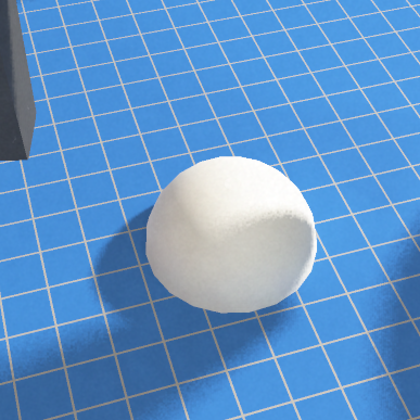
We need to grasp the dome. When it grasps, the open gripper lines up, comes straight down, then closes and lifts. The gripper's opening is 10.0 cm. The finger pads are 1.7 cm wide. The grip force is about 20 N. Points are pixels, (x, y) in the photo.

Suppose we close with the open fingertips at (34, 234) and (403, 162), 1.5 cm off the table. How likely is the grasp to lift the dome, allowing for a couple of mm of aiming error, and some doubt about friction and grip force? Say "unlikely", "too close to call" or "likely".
unlikely
